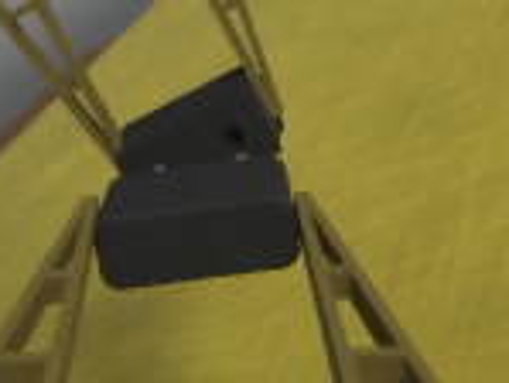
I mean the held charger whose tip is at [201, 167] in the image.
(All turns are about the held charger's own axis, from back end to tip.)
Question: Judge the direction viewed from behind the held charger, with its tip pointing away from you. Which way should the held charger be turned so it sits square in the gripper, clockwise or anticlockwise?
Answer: clockwise
